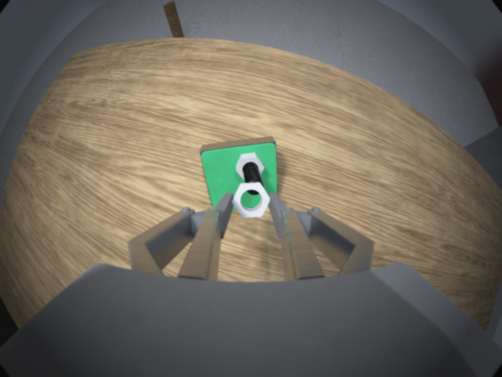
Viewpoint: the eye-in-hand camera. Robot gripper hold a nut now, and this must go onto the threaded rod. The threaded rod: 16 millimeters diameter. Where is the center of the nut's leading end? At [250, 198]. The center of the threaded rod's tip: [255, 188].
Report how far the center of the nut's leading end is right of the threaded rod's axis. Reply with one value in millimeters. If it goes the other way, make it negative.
-5.6
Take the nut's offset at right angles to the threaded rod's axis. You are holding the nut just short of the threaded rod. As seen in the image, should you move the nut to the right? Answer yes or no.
Yes
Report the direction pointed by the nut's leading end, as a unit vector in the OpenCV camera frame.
[-0.05, -0.08, 1.00]
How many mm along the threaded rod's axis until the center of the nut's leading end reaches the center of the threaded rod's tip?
10.7 mm
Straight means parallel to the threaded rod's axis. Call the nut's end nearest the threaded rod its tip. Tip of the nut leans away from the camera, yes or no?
Yes
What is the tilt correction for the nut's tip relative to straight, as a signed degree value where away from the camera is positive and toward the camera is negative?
-26°
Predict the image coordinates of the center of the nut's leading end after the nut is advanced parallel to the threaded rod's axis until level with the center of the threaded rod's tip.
[249, 191]
